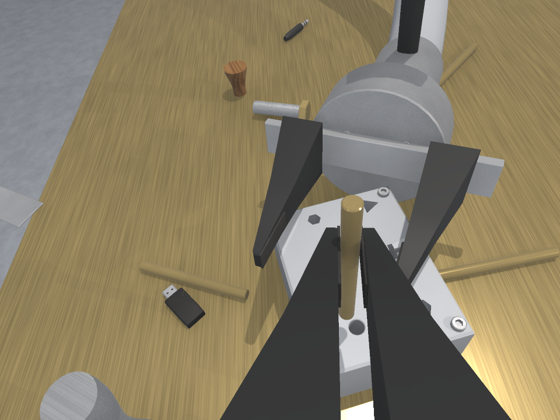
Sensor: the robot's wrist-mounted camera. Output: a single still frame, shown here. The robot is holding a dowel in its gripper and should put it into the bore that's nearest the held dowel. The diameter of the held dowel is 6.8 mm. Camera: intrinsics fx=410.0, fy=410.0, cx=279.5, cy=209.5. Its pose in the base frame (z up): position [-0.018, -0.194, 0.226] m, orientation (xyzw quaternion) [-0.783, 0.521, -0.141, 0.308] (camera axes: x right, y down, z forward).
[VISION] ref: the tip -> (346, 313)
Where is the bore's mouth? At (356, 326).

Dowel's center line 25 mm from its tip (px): (347, 285)
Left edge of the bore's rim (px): (348, 325)
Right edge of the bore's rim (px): (364, 328)
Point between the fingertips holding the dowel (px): (349, 237)
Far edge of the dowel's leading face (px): (346, 306)
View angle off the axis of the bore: 24 degrees
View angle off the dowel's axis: 25 degrees
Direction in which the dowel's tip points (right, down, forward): [0.10, 0.63, 0.77]
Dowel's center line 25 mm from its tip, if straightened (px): (347, 285)
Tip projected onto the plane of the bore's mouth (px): (345, 327)

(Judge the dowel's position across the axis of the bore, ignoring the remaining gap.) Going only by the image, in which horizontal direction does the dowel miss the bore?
Leftward

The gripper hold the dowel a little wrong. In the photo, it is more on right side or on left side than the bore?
Left side

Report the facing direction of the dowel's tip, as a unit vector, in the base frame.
[0.00, 0.00, -1.00]

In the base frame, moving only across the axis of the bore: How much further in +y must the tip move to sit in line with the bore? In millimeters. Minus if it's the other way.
-4.7

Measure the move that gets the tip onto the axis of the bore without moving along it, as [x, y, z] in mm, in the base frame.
[2.1, -4.7, 0.0]
